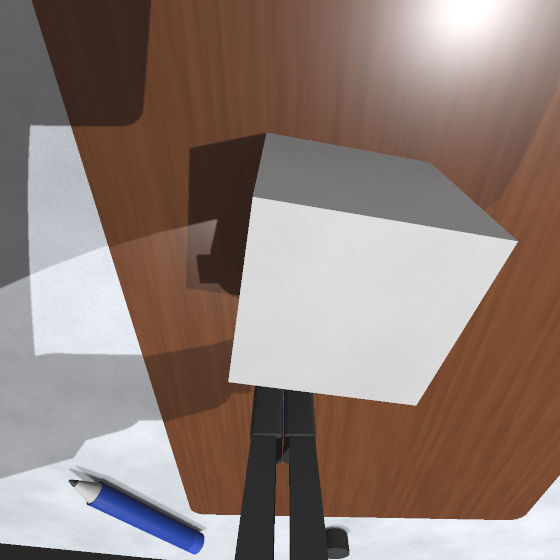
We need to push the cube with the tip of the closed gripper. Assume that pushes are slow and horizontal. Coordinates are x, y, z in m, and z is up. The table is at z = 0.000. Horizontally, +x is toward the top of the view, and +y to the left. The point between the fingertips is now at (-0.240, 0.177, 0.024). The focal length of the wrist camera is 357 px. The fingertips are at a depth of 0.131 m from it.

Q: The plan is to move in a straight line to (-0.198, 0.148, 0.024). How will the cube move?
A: It slides, and turns counterclockwise by about 25° (seen from above).

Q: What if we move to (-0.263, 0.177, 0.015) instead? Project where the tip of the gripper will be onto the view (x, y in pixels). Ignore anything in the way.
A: (281, 409)

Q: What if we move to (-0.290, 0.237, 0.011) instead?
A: (156, 435)

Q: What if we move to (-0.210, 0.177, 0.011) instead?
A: (284, 304)

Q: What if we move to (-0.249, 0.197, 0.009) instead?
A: (235, 374)
